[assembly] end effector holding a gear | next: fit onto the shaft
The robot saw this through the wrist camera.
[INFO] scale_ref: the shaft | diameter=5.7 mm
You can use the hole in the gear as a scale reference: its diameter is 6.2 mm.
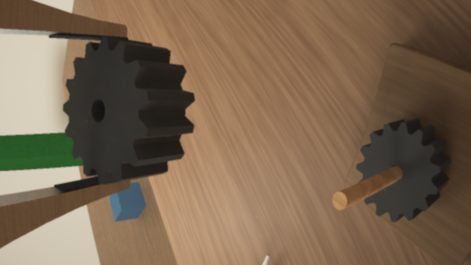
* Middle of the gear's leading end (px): (143,110)
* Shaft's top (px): (339,200)
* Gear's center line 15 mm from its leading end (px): (100,110)
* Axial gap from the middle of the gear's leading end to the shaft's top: 48.0 mm
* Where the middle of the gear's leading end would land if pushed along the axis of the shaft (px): (267,101)
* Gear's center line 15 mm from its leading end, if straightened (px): (93,112)
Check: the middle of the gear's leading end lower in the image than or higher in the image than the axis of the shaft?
Higher
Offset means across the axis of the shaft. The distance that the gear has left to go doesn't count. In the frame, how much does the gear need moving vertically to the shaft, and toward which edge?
36.7 mm, toward the bottom edge
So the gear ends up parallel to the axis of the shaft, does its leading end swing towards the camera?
Yes
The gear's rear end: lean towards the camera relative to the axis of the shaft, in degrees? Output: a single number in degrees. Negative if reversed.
19
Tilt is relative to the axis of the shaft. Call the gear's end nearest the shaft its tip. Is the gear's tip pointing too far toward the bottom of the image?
No
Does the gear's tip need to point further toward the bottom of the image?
Yes
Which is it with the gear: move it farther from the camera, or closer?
Move it closer to the camera, 24.7 mm.
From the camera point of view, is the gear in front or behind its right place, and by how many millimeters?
Behind, 24.7 mm
